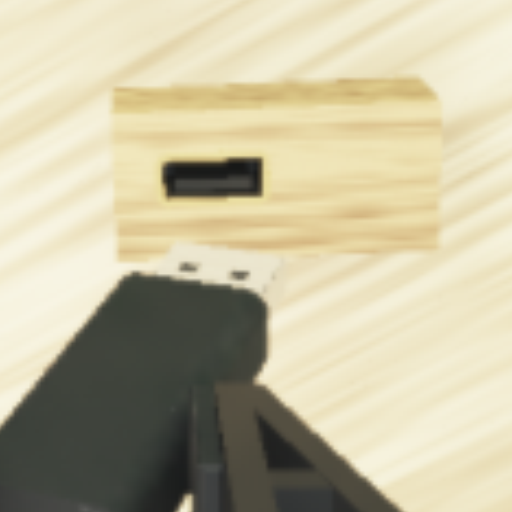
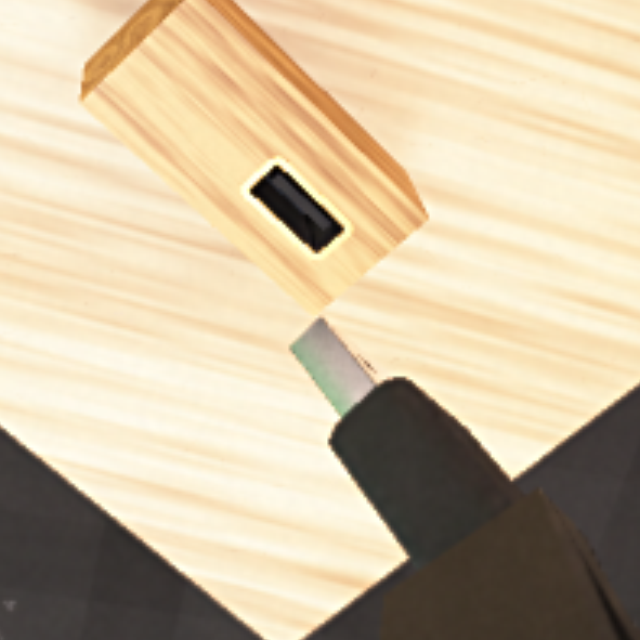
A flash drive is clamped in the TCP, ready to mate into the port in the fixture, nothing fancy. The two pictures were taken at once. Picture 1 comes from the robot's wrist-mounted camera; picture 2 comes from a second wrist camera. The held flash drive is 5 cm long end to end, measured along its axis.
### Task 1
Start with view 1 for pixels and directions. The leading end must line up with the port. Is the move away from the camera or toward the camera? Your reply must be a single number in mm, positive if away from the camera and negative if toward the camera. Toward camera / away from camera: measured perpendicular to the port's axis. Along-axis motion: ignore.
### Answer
0.1
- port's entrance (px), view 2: (297, 209)
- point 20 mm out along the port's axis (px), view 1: (222, 224)

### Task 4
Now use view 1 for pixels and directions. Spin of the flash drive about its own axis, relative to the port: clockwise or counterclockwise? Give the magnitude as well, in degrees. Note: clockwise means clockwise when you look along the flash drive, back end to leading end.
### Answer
clockwise, 2°
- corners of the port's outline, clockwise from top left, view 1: (162, 161), (263, 157), (263, 196), (163, 200)
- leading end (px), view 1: (230, 267)
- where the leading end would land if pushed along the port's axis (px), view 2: (296, 209)
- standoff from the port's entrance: 36.1 mm
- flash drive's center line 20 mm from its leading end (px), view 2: (445, 495)
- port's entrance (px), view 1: (213, 178)
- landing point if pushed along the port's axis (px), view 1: (213, 178)
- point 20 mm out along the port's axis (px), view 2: (317, 282)

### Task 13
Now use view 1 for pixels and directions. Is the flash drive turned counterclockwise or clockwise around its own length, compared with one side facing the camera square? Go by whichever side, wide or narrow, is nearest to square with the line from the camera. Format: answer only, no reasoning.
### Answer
counterclockwise

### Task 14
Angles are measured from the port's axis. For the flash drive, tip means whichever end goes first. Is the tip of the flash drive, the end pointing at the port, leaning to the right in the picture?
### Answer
Yes

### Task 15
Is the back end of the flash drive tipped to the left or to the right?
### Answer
left
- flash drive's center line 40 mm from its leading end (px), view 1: (85, 473)

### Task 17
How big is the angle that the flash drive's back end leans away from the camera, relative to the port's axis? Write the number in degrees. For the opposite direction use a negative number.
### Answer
5
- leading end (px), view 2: (336, 357)
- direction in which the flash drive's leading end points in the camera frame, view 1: [0.36, -0.41, 0.84]
